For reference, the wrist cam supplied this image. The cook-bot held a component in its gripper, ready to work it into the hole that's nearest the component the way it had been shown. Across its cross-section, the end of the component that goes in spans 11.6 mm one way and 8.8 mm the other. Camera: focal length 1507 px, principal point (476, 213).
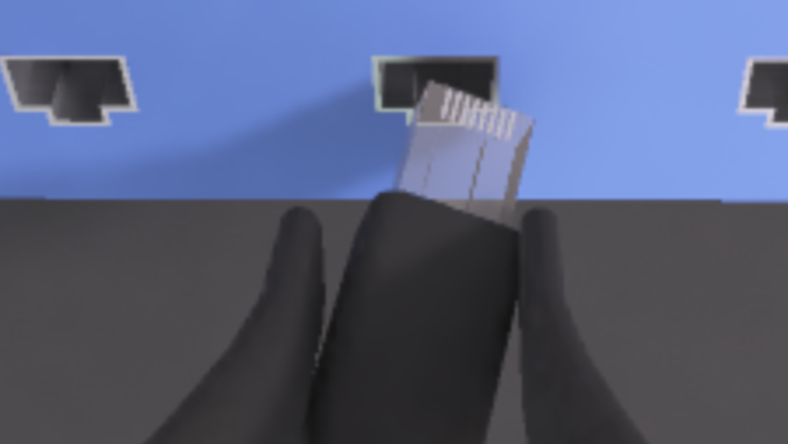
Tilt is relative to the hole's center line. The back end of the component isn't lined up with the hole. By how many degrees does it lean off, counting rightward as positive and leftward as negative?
-11.5°

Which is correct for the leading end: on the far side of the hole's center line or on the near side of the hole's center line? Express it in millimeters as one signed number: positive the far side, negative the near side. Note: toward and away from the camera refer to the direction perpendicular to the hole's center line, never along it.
0

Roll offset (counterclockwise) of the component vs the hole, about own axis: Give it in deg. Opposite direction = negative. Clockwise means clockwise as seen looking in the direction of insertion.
-18.2

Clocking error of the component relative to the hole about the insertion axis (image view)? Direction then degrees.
CW 18.2 deg

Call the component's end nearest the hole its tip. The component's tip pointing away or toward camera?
toward

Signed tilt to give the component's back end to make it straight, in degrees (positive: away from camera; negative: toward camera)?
-10.8°

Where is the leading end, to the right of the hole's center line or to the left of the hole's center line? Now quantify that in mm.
4 mm right

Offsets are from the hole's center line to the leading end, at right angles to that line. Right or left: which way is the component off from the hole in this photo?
It's off to the right.
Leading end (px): (474, 113)
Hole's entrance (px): (436, 84)
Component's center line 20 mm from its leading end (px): (430, 278)
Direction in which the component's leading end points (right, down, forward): [0.21, -0.84, 0.49]
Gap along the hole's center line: 4 mm
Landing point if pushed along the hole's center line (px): (474, 88)
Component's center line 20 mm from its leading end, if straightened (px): (472, 261)
